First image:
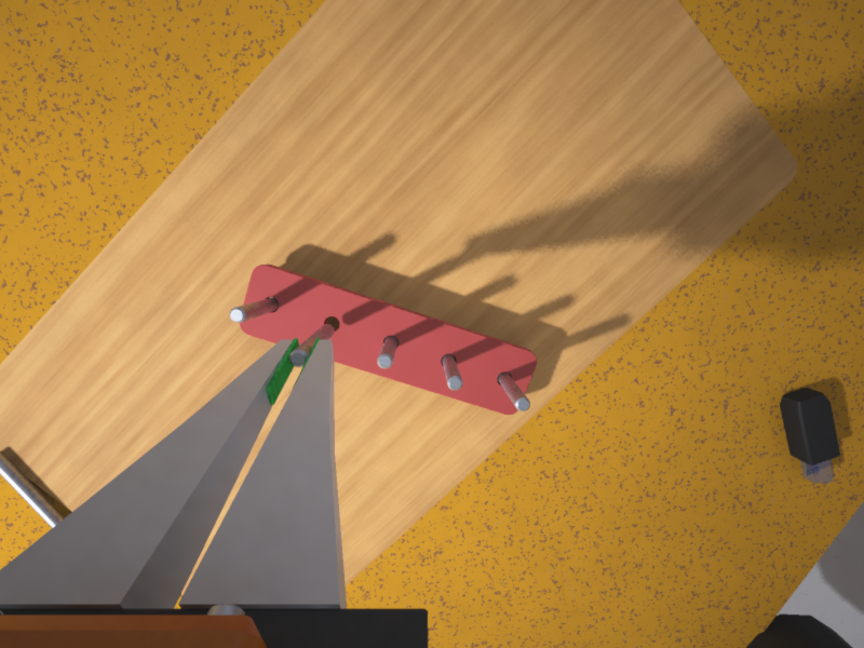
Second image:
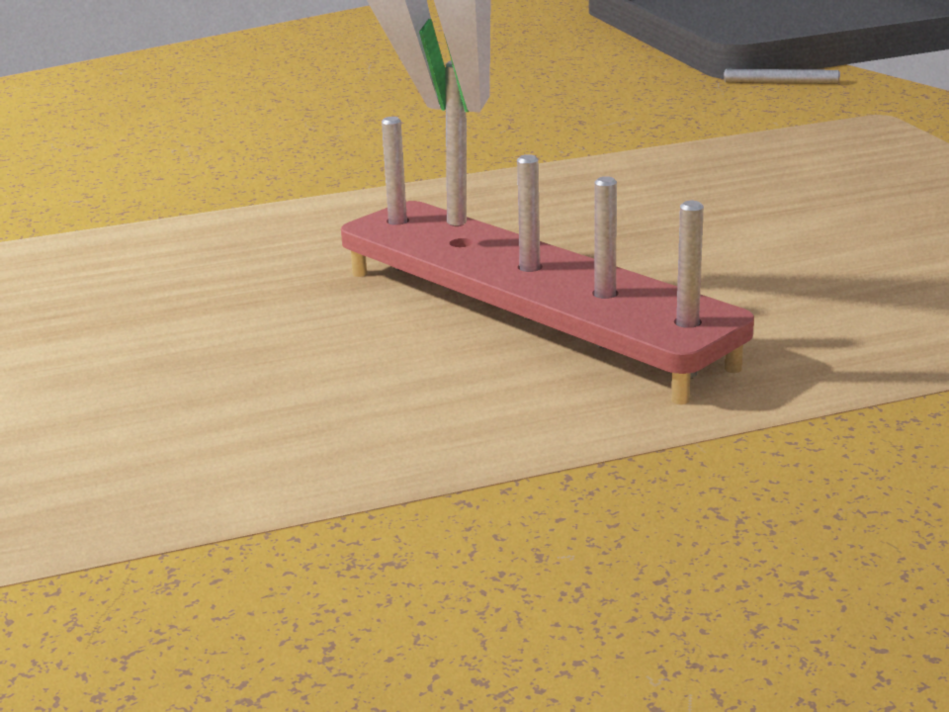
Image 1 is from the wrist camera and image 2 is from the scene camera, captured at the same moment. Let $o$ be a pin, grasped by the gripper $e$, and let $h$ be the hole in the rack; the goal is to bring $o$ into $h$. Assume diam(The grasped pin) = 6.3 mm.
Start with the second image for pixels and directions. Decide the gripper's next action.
Tilt the pin's rear end 2 degrees left, pivoting on its leading end. Shift the pin 1 mm right and 1 mm away from the camera. Then slide it straight in.
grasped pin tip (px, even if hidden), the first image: [327, 330]
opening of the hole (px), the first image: [331, 324]
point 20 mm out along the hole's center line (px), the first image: [321, 331]
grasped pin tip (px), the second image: [456, 223]
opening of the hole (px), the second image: [461, 242]
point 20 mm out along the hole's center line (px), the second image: [458, 184]
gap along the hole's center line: 7 mm
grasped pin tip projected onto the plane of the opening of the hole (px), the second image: [457, 244]
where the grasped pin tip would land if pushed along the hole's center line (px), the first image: [331, 327]
